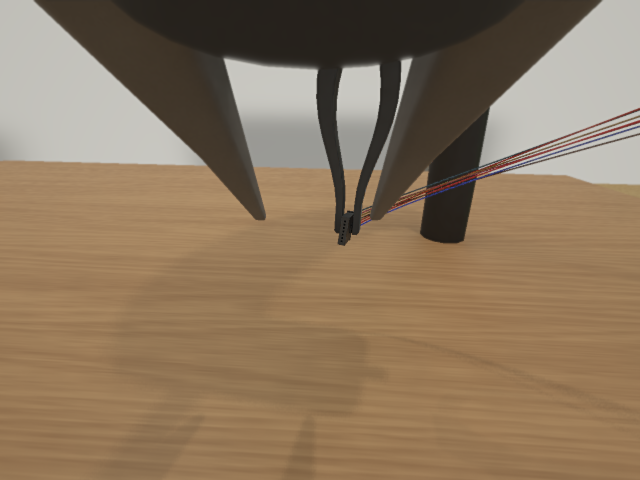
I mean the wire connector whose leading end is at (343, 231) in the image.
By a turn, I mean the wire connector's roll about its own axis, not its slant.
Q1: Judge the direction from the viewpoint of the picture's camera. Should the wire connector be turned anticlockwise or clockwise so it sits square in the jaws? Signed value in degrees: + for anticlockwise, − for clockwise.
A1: 5.4
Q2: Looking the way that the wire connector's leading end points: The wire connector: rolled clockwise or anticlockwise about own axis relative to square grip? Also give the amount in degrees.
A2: 5.4 deg anticlockwise
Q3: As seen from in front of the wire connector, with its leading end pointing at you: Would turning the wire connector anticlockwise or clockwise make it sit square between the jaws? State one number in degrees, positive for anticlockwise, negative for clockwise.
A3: 5.4
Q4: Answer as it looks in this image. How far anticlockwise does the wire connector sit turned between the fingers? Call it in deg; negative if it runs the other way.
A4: -5.4
